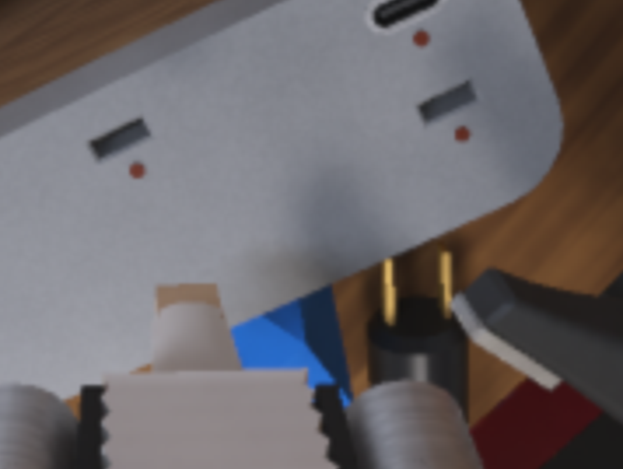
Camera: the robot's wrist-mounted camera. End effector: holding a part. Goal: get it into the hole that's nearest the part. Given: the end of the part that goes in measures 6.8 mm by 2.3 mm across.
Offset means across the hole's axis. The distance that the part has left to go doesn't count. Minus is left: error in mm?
7 mm

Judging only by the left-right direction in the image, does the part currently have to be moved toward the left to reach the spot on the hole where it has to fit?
Yes

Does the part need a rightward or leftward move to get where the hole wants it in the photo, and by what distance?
Leftward, 7 mm

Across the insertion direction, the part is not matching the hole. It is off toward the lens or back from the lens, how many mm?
Back from the lens, 11 mm.

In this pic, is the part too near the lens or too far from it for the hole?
Too far

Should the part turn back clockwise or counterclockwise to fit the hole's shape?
counterclockwise

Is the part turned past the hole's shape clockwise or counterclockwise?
clockwise

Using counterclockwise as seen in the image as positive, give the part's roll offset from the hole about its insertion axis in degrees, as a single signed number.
-27

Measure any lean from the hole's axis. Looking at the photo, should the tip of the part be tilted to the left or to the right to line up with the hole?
To the right.
